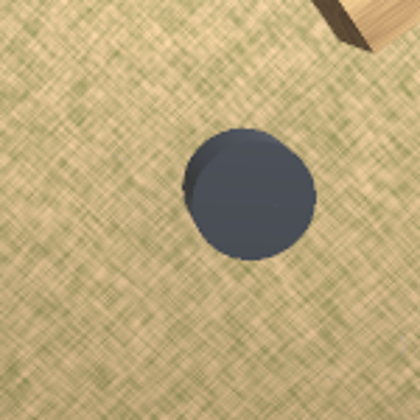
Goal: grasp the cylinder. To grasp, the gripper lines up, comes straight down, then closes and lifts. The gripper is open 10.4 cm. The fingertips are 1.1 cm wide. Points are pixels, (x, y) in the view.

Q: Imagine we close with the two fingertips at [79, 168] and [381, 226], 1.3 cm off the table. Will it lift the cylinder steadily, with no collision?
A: Yes
